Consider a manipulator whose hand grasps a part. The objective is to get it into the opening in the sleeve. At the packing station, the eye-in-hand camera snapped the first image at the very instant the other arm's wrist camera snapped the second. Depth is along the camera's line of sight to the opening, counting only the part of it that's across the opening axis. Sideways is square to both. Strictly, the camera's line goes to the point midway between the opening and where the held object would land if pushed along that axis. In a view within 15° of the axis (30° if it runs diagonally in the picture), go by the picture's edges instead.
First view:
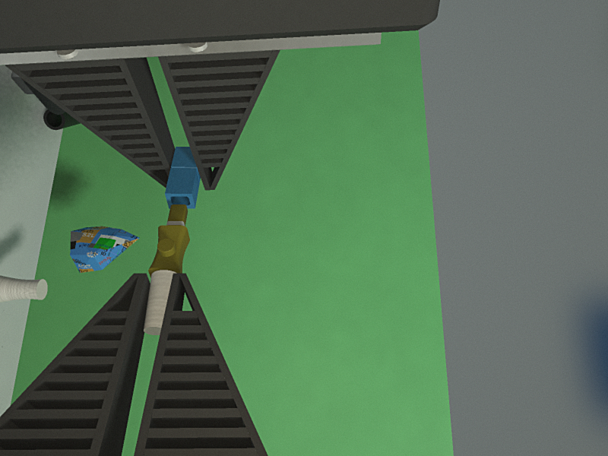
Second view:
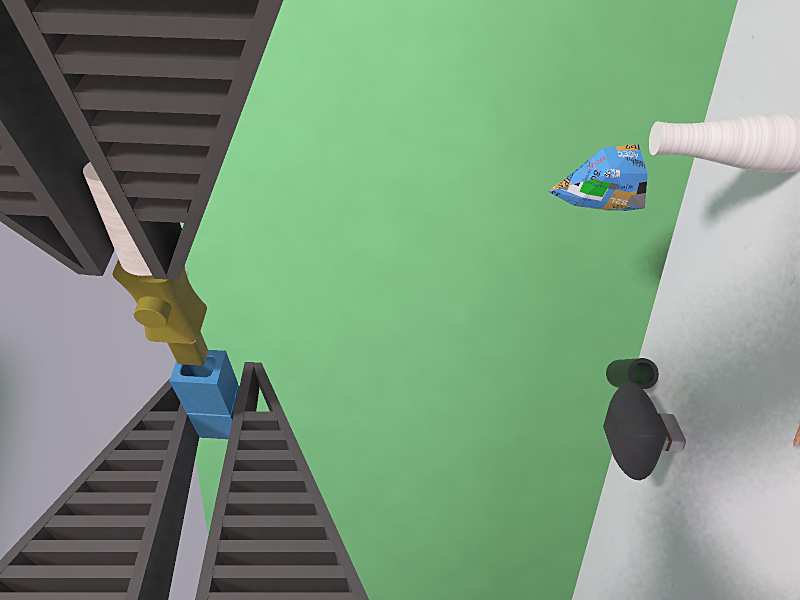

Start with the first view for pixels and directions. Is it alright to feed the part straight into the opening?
Yes. It's lined up and straight, so slide it straight in.
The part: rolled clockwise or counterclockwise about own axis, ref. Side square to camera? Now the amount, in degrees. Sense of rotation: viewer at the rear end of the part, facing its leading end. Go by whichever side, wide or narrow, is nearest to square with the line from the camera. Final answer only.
17° counterclockwise
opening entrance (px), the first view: x=180, y=201
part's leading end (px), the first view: x=179, y=208
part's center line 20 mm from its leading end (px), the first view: x=169, y=256
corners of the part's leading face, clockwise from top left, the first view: x=170, y=204, x=186, y=204, x=188, y=211, x=172, y=211
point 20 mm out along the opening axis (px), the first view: x=170, y=248
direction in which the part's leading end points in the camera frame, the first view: [-0.01, -0.76, 0.65]
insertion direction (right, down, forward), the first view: [-0.01, -0.76, 0.65]
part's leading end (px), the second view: x=193, y=356
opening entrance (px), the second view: x=198, y=365
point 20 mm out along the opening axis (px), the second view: x=168, y=301
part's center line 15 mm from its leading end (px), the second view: x=170, y=308
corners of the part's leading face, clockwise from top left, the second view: x=181, y=347, x=209, y=349, x=204, y=366, x=176, y=364
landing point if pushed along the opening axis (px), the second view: x=197, y=365
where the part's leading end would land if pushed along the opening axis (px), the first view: x=180, y=201
